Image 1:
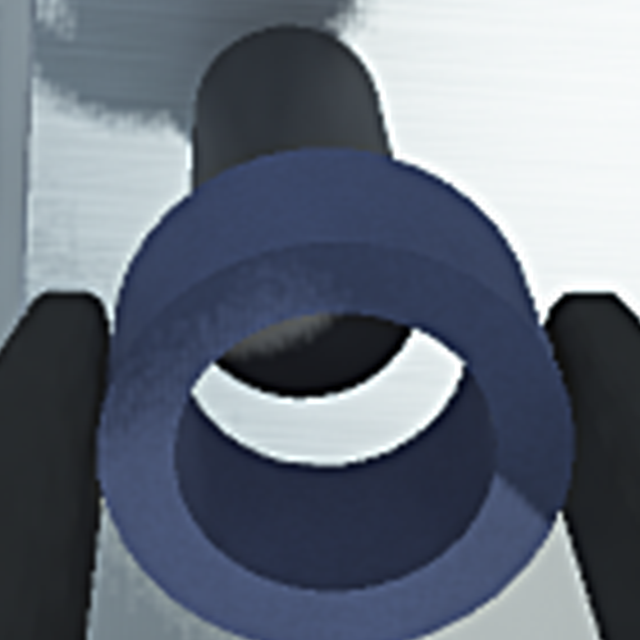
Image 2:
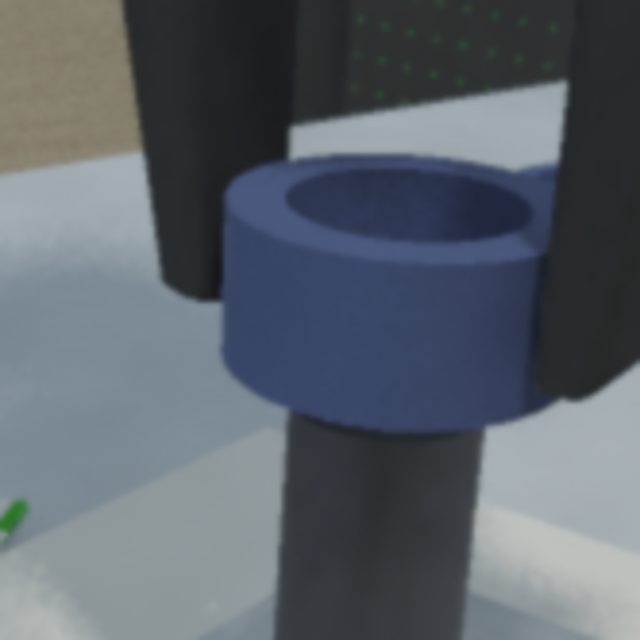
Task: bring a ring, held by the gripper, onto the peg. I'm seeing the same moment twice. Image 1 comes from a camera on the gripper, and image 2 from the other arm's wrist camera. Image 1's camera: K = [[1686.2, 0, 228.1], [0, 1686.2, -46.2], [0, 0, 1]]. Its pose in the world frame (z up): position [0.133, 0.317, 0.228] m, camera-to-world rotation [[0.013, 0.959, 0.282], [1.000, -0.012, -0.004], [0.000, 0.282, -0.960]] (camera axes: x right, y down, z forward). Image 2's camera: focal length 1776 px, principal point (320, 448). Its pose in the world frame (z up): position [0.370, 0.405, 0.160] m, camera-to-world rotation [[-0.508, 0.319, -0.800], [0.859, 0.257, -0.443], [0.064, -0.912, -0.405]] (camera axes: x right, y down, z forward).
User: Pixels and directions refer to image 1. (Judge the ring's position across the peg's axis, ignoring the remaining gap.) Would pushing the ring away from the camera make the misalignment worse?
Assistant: Yes

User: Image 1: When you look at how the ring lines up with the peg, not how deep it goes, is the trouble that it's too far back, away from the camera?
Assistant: Yes
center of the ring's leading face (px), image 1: (323, 340)
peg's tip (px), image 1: (303, 293)
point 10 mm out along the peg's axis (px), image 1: (308, 348)
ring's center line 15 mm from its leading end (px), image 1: (333, 436)
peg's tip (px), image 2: (387, 401)
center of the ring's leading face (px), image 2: (397, 360)
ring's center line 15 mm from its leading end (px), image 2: (407, 228)
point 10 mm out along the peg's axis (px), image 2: (395, 317)
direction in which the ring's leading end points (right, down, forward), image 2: [-0.05, 0.90, 0.42]
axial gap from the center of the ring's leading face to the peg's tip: 6 mm
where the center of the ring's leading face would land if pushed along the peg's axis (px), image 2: (393, 409)
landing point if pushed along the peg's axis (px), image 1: (320, 309)
